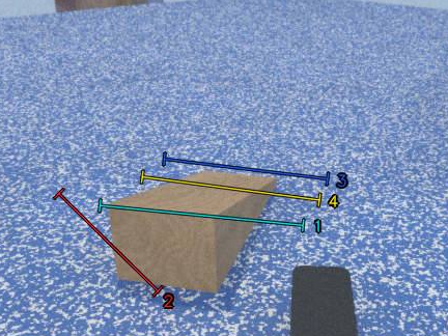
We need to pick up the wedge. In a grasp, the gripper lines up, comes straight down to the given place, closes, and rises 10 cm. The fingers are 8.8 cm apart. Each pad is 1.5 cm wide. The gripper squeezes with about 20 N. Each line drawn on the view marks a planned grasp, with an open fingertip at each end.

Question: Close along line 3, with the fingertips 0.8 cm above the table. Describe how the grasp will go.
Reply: The fingers miss it, and close on air.
